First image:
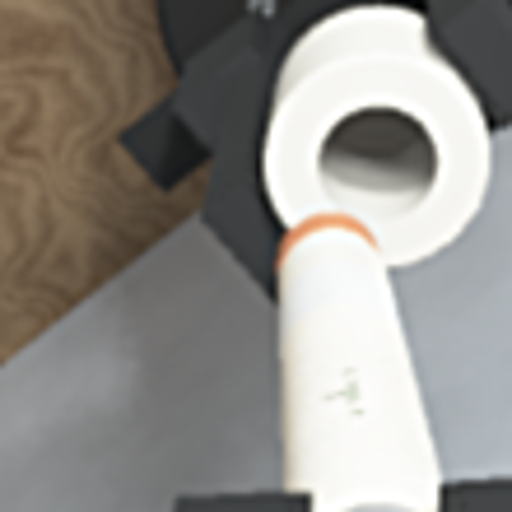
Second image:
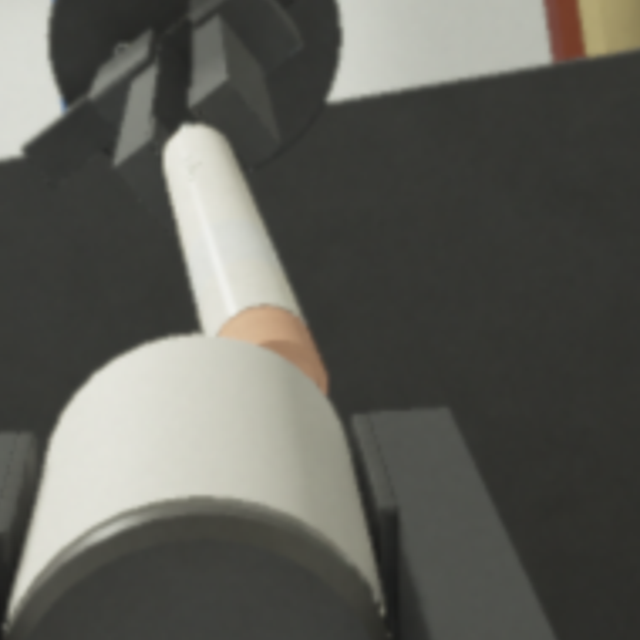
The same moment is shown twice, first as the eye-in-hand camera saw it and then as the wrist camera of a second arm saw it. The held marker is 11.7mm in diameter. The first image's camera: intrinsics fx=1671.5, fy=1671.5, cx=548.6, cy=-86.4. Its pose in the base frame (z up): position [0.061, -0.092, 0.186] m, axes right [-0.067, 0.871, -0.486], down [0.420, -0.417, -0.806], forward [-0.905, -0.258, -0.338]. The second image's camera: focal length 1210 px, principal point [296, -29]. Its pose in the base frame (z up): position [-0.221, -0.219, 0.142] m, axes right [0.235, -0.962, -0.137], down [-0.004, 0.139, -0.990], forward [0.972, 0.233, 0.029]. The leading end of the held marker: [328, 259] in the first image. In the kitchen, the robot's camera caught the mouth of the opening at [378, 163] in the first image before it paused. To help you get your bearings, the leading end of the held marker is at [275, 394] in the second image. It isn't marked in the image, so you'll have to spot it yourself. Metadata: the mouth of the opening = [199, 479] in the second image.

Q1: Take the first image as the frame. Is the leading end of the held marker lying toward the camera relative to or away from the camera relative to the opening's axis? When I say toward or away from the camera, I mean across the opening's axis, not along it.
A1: Away
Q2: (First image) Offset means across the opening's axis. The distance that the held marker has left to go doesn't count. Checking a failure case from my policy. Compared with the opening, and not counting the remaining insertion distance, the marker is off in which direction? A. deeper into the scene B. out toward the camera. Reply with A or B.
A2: A
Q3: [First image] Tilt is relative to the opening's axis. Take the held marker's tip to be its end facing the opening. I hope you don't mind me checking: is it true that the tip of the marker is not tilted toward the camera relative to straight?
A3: Yes
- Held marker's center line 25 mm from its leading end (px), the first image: [338, 322]
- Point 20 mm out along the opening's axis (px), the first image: [380, 216]
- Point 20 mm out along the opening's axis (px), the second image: [200, 382]
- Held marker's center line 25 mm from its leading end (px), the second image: [243, 297]
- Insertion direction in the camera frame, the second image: [0.07, 0.11, -0.99]
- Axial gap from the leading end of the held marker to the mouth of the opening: 17.9 mm
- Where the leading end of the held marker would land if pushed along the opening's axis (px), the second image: [286, 482]
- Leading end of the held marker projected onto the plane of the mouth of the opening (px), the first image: [331, 207]
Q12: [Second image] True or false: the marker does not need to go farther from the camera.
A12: True
